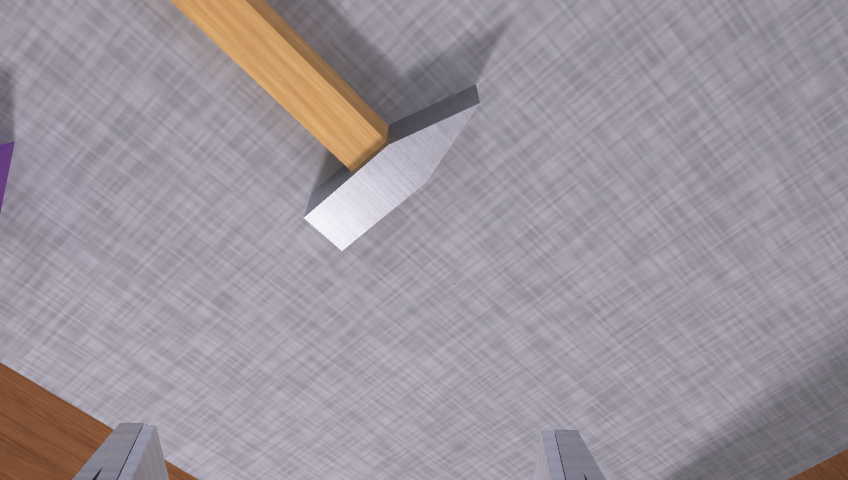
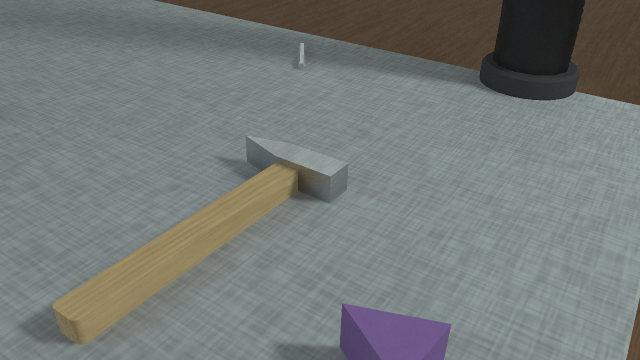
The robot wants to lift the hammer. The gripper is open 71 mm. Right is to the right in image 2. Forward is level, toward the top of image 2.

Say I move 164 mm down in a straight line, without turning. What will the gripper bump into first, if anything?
The table
